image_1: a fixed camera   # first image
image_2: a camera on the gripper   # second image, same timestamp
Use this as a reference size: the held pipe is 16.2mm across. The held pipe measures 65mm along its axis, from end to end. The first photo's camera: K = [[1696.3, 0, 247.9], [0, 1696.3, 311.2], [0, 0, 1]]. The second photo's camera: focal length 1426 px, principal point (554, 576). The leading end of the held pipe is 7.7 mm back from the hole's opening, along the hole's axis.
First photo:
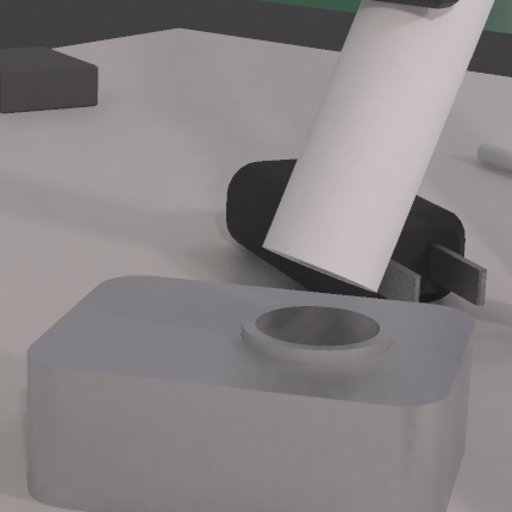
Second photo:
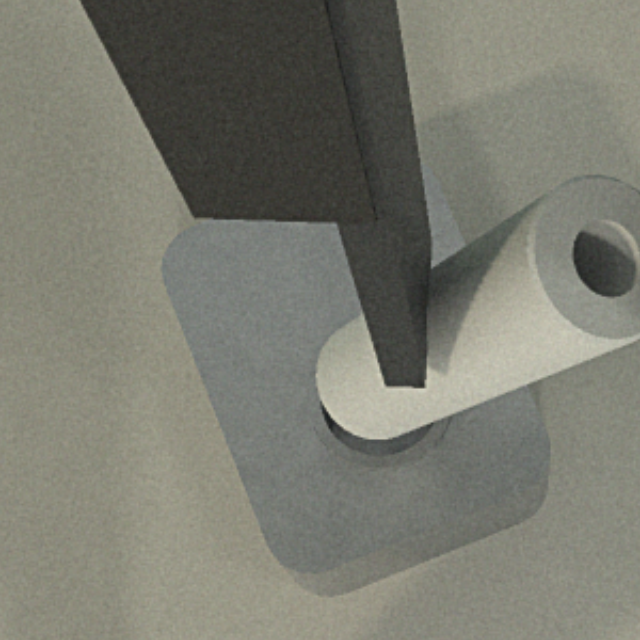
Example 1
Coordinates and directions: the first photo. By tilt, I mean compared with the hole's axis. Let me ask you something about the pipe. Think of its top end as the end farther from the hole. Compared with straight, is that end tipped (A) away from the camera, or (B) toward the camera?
A
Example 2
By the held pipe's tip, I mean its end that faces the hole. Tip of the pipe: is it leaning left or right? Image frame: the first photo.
Left.
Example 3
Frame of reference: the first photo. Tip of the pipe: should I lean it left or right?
Right.
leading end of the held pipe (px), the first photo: (319, 269)
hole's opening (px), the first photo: (317, 325)
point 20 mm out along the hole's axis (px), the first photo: (324, 178)
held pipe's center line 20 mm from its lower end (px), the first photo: (376, 128)
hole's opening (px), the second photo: (380, 398)
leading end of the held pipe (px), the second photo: (374, 379)
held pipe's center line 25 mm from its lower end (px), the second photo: (446, 342)
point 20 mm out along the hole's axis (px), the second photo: (364, 349)
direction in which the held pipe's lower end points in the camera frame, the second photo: [-0.45, 0.05, 0.89]
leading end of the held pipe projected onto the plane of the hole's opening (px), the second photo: (380, 397)
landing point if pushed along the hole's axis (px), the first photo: (316, 325)
